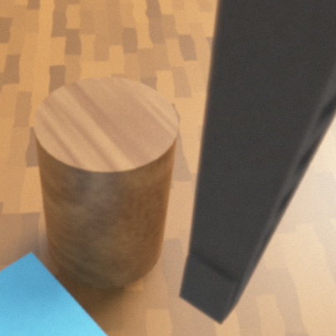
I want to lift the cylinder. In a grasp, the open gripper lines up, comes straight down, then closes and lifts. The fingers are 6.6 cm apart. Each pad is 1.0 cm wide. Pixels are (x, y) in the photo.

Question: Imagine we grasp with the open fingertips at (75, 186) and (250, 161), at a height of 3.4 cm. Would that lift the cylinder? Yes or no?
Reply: No
